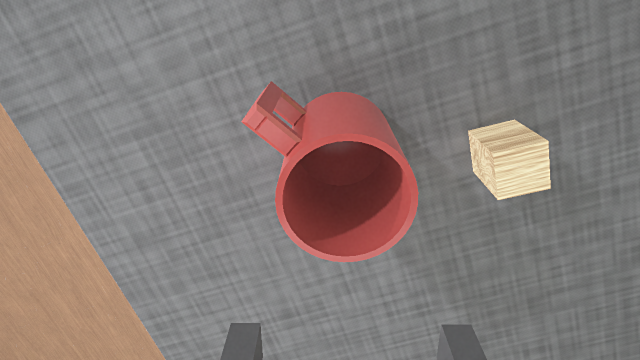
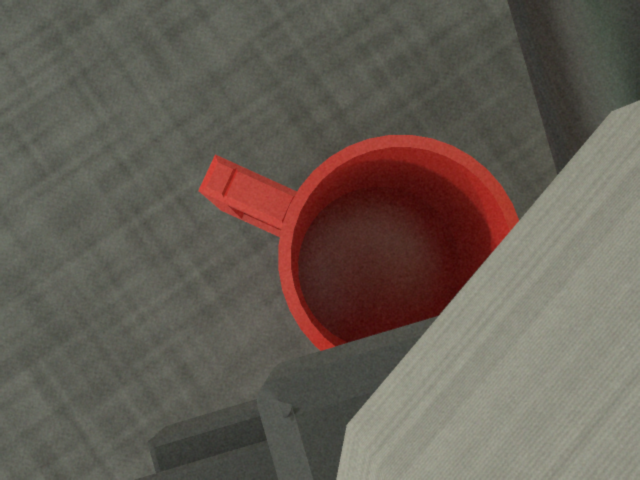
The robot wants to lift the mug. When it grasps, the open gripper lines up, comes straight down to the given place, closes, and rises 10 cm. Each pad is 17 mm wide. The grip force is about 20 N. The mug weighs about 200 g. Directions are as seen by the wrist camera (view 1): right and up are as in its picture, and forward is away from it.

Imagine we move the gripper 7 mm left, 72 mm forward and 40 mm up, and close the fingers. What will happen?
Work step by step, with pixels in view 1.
Open fingertips: [267, 218] and [388, 218]
Their height above the table: 66 mm
Way in: a finger hits the mug at [404, 233].
Answer: A finger hits the mug on the way in.
